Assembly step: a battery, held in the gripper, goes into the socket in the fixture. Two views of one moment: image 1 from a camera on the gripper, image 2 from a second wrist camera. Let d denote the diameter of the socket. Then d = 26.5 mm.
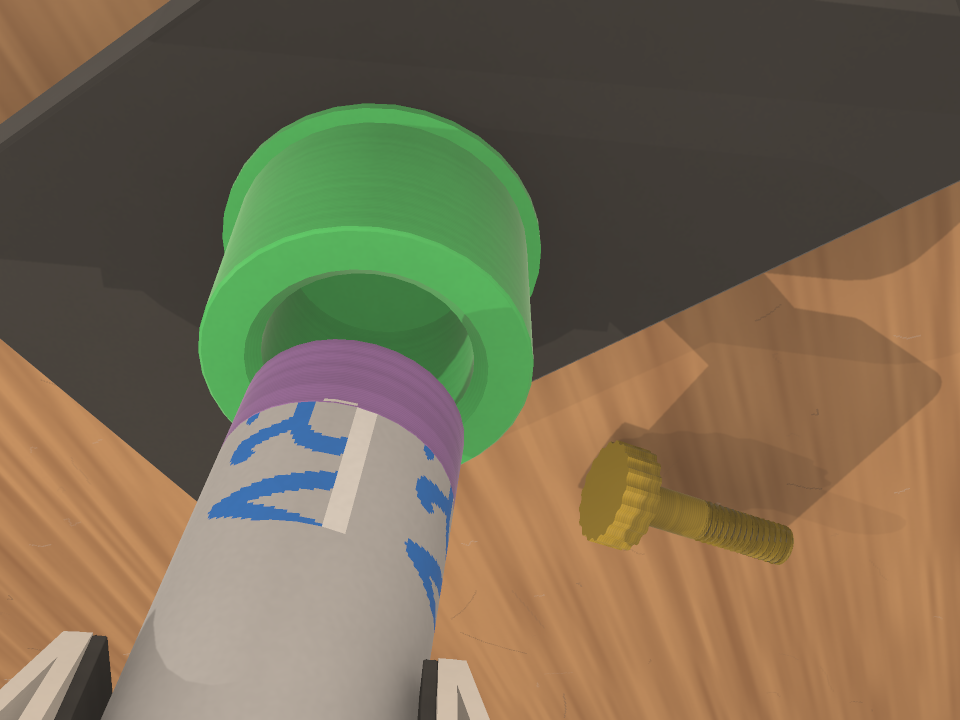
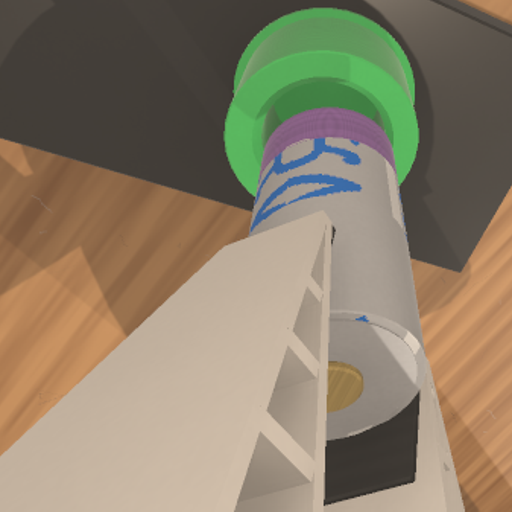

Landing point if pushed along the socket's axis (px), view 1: (361, 376)

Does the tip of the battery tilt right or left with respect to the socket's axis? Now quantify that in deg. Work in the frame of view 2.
Left, 1°

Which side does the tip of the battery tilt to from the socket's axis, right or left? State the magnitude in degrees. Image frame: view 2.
Left, 1°
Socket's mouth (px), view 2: (324, 141)

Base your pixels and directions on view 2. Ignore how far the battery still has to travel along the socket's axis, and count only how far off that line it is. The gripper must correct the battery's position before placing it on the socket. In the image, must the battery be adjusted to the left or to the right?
To the left

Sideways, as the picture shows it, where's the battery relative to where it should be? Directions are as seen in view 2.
Too far right
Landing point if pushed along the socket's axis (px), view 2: (330, 141)
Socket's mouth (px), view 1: (366, 369)

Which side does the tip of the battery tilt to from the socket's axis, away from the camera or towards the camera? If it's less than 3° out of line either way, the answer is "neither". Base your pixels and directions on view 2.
Towards

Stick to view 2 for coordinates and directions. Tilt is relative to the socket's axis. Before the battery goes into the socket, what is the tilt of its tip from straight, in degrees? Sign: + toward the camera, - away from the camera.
+6°
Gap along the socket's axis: 9.1 mm
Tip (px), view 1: (354, 427)
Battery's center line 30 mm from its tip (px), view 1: (292, 638)
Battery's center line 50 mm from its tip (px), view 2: (328, 383)
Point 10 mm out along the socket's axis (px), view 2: (323, 164)
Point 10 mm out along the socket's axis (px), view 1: (359, 425)
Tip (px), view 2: (329, 161)
